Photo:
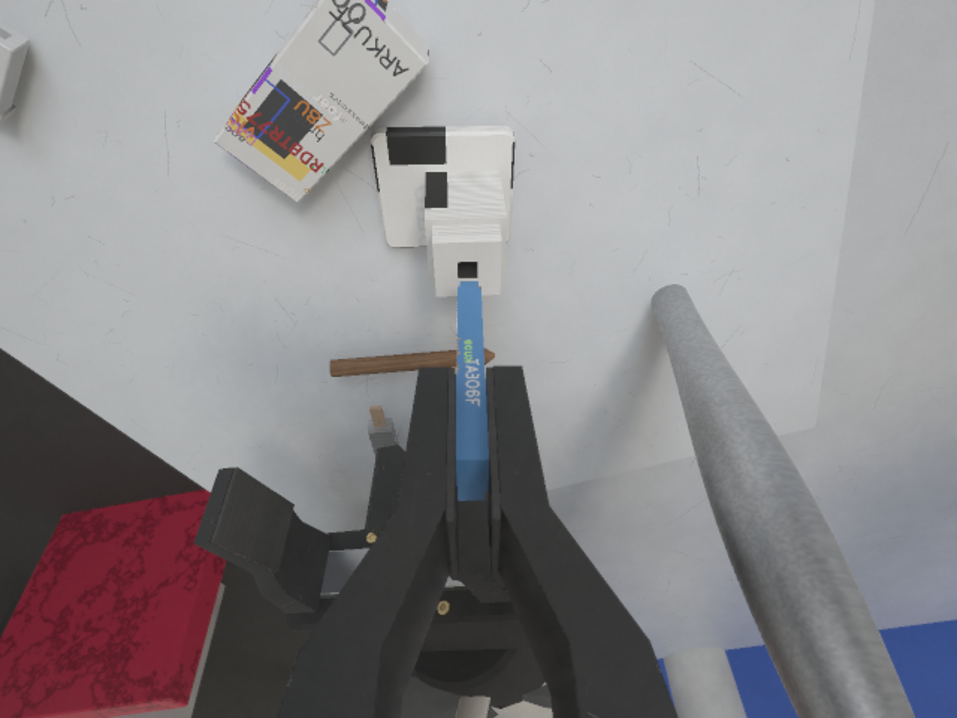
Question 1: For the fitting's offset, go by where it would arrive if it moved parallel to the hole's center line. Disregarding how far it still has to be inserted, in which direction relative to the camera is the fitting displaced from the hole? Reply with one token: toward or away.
toward
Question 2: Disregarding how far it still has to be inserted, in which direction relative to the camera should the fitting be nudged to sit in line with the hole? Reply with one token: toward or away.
away
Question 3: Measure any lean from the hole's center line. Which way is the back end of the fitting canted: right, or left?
It's canted left.
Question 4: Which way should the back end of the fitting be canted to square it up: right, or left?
It should be canted right.
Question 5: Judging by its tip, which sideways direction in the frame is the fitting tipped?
Right
